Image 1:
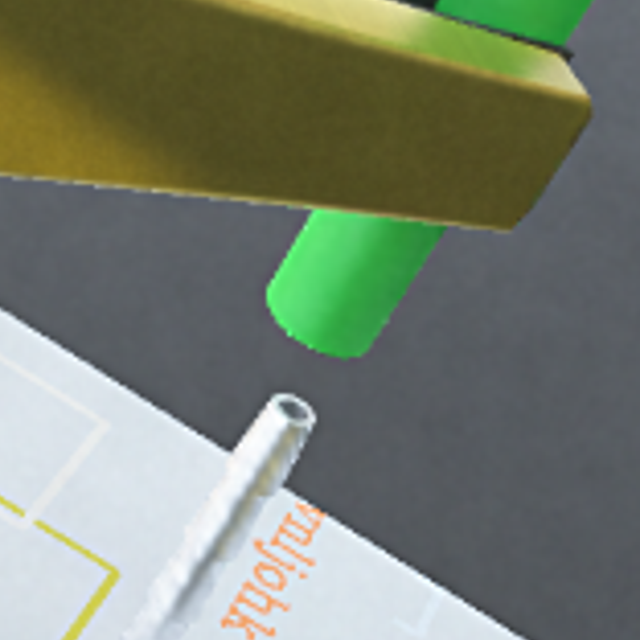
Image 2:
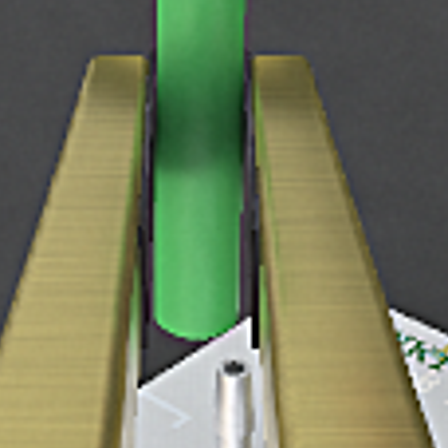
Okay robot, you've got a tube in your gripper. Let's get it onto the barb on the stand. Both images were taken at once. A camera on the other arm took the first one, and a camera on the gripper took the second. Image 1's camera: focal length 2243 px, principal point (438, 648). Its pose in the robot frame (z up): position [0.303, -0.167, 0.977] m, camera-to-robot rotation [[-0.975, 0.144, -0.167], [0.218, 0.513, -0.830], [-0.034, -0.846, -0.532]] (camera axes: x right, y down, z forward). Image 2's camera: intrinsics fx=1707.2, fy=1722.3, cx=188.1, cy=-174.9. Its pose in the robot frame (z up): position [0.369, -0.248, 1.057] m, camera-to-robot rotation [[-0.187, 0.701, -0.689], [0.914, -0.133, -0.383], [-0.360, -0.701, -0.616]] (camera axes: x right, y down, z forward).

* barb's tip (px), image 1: (293, 410)
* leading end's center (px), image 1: (317, 320)
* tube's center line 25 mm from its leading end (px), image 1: (482, 54)
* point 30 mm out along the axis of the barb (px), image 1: (489, 92)
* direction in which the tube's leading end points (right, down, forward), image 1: [-0.49, 0.66, 0.57]
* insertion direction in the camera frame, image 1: [-0.48, 0.67, 0.57]
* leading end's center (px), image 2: (196, 316)
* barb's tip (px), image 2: (234, 368)
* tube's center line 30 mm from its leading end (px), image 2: (200, 54)
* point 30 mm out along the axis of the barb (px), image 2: (235, 110)
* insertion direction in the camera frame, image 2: [0.00, 0.96, 0.29]
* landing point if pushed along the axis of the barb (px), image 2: (196, 363)
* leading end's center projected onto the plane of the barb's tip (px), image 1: (283, 376)

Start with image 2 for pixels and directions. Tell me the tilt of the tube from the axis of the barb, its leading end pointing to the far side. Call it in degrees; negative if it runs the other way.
-0.1

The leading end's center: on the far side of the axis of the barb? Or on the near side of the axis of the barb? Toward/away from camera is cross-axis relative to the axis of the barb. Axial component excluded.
far side

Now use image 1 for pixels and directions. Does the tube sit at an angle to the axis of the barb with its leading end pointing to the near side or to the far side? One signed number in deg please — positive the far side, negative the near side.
+0.5
